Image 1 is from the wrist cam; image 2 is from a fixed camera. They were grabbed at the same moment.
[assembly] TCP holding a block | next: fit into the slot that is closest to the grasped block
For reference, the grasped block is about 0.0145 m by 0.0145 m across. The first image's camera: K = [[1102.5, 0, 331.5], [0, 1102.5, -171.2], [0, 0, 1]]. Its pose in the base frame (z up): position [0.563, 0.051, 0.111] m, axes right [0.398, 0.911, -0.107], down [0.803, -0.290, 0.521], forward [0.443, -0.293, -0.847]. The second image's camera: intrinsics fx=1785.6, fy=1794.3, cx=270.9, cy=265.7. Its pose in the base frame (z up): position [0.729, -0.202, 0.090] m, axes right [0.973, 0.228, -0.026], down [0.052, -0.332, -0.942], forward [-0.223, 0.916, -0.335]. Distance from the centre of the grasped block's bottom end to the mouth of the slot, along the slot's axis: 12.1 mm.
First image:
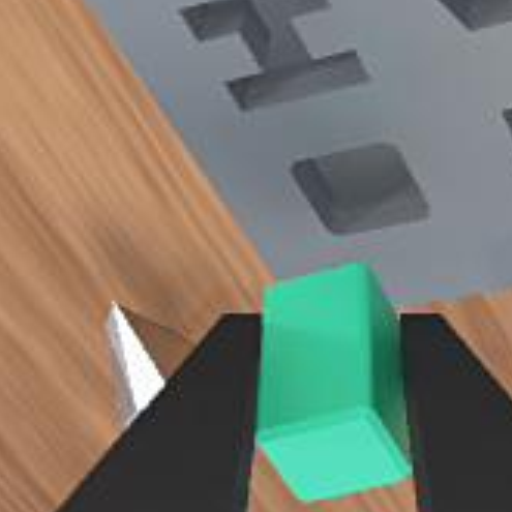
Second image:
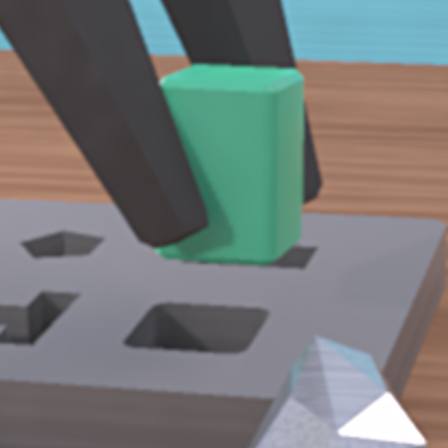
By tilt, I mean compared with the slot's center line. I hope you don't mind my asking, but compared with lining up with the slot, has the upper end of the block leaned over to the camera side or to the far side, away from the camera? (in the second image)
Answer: Far side
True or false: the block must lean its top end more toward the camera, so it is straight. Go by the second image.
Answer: True
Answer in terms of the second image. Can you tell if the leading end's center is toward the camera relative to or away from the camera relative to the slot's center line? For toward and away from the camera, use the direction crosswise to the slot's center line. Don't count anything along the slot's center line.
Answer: toward
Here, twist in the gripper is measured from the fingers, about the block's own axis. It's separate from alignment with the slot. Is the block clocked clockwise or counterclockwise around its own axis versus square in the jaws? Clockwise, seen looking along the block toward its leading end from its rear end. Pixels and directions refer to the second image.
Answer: counterclockwise
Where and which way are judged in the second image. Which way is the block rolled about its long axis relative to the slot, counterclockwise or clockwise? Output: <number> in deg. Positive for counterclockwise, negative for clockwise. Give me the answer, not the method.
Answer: -1.8
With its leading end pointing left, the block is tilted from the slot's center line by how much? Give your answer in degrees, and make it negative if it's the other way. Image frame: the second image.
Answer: 2.5
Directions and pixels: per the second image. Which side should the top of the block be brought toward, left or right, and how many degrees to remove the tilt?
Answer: Left, 2.5°
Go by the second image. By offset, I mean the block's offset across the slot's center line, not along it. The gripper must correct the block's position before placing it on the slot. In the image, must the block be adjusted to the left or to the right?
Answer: To the left
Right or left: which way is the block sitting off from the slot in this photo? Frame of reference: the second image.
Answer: right
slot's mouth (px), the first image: (361, 190)
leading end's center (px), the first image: (333, 302)
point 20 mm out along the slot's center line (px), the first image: (346, 323)
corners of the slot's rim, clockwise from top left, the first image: (285, 163), (393, 139), (435, 217), (331, 238)
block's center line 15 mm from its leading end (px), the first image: (333, 412)
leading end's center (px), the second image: (230, 250)
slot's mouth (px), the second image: (198, 327)
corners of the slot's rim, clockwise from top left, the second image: (155, 301), (274, 308), (244, 355), (118, 347)
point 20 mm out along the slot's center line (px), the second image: (191, 171)
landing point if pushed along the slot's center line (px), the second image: (233, 346)
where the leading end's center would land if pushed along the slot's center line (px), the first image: (342, 225)
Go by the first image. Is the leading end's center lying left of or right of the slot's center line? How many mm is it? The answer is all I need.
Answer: 2 mm left
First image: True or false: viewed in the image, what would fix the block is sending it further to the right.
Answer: True
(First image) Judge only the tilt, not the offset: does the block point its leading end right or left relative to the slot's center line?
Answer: left
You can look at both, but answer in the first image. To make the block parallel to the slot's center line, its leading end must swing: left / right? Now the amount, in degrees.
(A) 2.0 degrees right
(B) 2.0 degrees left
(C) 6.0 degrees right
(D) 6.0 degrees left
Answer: C
